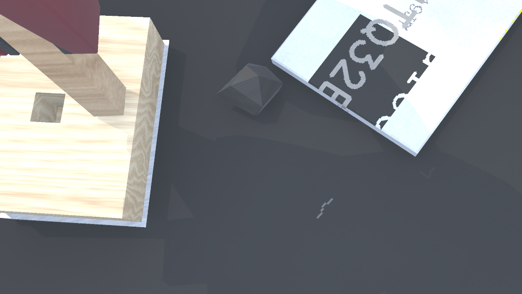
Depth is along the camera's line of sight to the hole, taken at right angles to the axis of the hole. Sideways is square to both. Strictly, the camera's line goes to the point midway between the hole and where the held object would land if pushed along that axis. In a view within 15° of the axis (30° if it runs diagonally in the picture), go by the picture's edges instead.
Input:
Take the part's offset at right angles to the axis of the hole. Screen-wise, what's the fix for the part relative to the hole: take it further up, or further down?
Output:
Take it further down on the screen.
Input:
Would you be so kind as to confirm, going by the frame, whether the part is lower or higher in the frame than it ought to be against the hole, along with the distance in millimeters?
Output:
Higher, 13.6 mm
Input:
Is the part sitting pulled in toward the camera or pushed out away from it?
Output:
Pulled in toward the camera, 17.1 mm.
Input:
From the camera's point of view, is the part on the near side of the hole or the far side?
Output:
The near side.
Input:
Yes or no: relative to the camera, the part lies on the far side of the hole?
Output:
No
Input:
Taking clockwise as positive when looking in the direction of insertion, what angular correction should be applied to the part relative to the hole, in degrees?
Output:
5°
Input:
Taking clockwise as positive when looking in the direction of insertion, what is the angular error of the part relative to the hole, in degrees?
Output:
-5°
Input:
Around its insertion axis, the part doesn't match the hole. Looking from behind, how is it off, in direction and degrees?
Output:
Counter-clockwise by 5°
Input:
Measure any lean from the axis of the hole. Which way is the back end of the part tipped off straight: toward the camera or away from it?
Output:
The back end is tipped away from the camera.
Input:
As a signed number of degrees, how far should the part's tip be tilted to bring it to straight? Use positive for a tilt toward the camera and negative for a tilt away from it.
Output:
-3°
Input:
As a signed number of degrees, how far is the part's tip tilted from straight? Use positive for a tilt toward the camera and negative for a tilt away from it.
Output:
+3°
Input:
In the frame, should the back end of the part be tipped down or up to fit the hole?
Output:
down
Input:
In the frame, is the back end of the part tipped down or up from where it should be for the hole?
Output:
up
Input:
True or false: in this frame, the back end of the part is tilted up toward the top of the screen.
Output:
True
